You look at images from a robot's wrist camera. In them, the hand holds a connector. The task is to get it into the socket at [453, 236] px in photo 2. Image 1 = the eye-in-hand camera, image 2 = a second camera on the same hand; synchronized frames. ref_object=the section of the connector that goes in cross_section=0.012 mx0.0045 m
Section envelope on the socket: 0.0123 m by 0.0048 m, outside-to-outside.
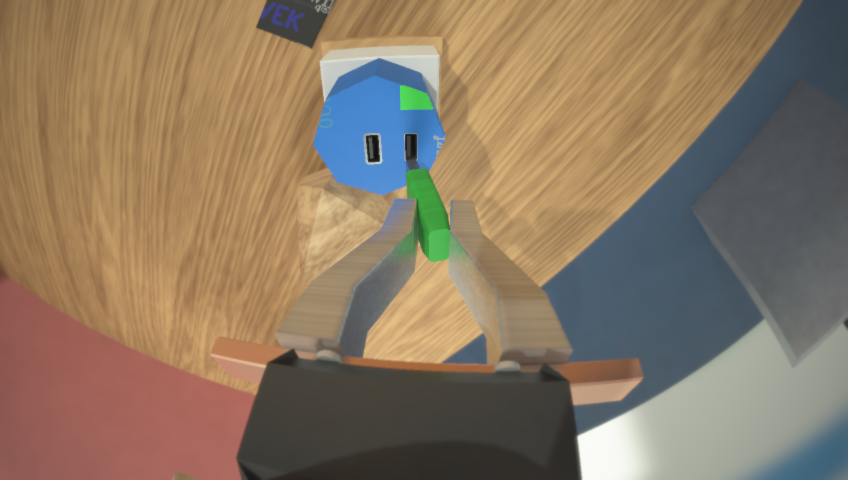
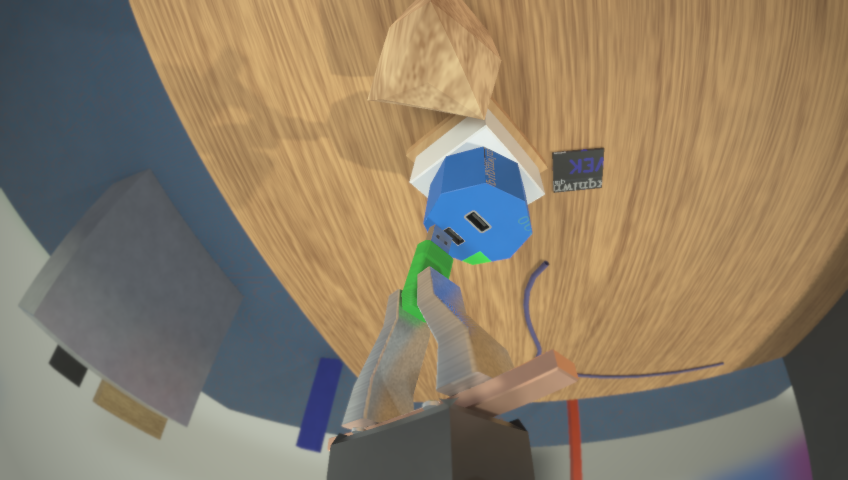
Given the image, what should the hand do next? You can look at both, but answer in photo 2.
Swing the connector's tail end 7° right and 6° closer to the camera, pivoting on its leading end. Move the connector 6.4 mm right and 6.4 mm farther from the camera. Then push it straight in.
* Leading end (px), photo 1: (411, 172)
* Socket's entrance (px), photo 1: (411, 147)
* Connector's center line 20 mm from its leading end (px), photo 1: (421, 199)
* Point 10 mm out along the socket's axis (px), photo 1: (412, 158)
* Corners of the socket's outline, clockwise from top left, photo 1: (404, 134), (416, 133), (416, 160), (405, 160)
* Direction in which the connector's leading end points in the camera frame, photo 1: [-0.22, -0.67, 0.71]
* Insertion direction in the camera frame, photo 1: [-0.07, -0.67, 0.74]
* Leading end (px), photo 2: (441, 232)
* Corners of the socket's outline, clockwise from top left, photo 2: (441, 231), (449, 227), (465, 241), (457, 245)
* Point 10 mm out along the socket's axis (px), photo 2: (452, 250)
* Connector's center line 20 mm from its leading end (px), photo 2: (432, 265)
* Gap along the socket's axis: 5.0 mm
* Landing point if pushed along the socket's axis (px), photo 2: (441, 225)
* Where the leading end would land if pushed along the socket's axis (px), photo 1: (410, 166)
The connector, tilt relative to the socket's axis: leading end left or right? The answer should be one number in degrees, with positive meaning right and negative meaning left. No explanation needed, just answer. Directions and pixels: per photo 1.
-9
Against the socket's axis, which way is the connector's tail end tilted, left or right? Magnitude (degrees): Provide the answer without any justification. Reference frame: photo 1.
9° right
